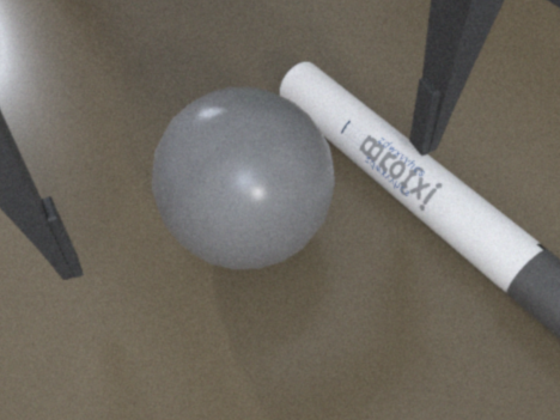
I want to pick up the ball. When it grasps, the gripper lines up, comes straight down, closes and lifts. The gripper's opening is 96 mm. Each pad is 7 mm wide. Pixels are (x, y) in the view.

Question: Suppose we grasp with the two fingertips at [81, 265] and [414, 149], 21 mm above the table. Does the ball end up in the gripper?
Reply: Yes
